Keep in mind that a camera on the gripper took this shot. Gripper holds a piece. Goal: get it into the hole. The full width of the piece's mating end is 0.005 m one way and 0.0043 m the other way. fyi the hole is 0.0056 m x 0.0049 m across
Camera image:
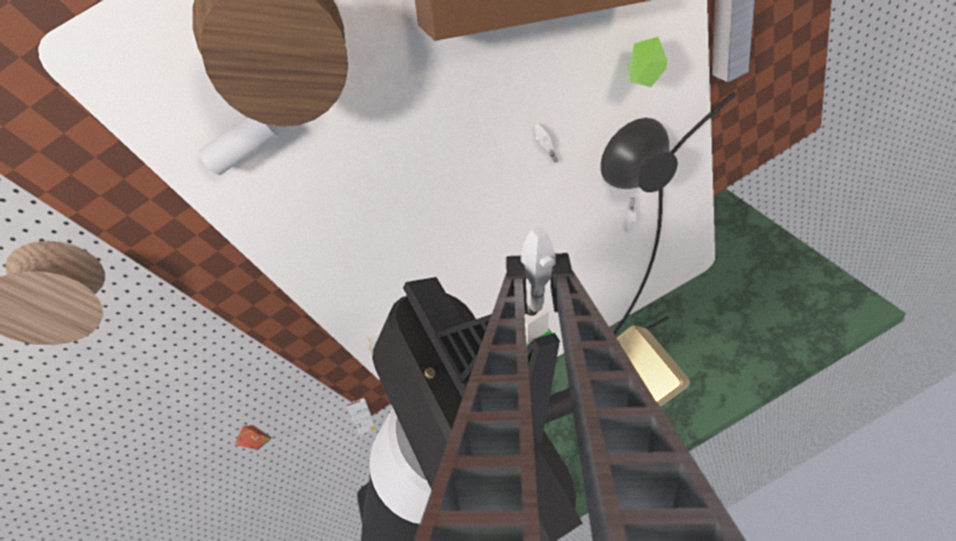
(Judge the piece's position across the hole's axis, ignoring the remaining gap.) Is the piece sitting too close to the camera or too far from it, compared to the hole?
Too close

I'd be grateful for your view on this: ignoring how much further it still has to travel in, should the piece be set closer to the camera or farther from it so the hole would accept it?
farther

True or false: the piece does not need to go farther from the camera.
False

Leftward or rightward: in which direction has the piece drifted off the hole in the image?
Rightward

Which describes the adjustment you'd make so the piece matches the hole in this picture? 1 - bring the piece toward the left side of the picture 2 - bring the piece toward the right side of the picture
1
